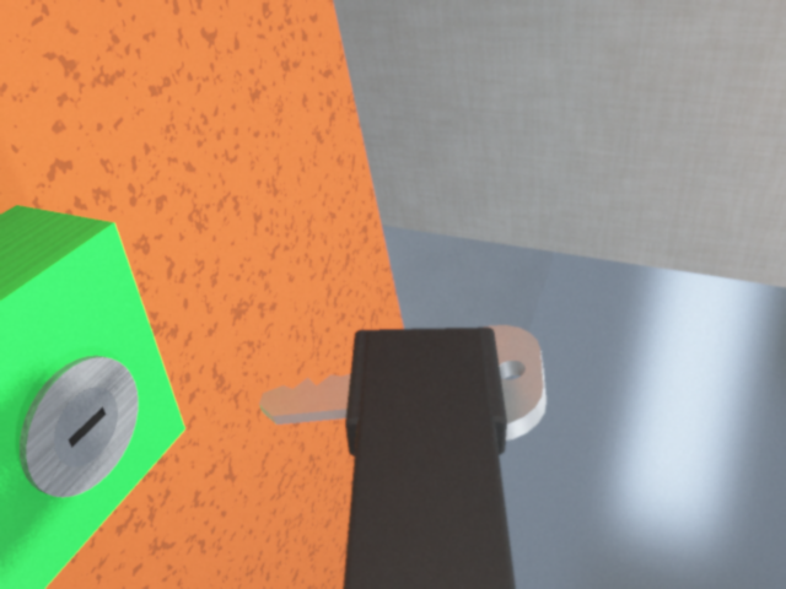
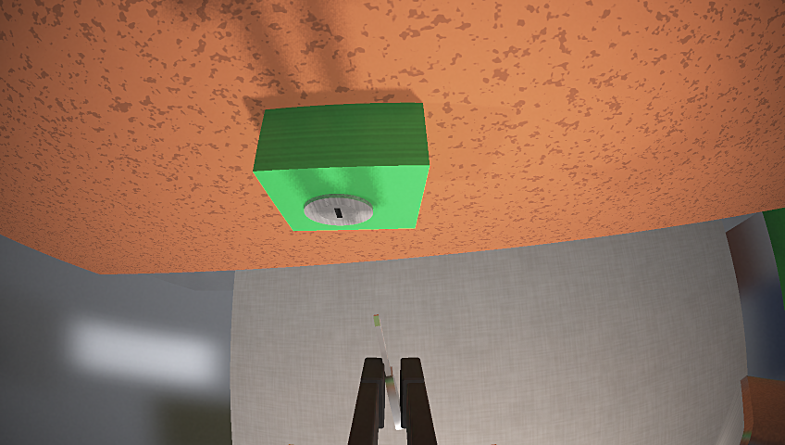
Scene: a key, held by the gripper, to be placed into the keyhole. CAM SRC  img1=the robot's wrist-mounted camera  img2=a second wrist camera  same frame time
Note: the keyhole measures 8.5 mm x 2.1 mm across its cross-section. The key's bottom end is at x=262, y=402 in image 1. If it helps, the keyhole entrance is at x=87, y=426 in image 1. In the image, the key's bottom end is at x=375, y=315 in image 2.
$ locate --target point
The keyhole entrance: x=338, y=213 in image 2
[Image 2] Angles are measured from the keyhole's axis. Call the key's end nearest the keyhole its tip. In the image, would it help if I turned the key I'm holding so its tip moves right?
Yes

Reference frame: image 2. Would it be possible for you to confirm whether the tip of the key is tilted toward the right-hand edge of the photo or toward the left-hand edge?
It is tilted toward the left-hand edge.

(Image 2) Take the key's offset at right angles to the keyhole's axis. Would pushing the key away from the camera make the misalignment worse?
Yes

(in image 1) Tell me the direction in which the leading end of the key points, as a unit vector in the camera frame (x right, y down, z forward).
[-0.96, 0.13, 0.23]

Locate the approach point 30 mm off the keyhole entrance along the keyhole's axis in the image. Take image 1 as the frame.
x=229, y=472

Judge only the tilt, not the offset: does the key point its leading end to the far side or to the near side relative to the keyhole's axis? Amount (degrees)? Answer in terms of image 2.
near side, 15.7 deg

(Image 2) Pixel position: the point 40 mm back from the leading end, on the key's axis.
x=399, y=417

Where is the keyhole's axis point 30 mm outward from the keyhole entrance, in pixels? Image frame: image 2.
x=337, y=296

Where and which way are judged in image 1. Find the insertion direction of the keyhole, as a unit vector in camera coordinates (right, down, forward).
[-0.92, -0.18, 0.36]

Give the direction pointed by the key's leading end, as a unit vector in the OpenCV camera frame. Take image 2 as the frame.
[-0.20, -0.98, 0.08]

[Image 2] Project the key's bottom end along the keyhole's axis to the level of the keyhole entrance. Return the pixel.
x=374, y=217

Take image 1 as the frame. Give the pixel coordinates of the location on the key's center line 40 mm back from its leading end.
x=527, y=375

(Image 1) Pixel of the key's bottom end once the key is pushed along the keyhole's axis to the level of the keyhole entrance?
x=85, y=354

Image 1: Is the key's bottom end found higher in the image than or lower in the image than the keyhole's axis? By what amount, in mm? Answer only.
higher, 12 mm

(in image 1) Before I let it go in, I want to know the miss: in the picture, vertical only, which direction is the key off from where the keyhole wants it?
Up
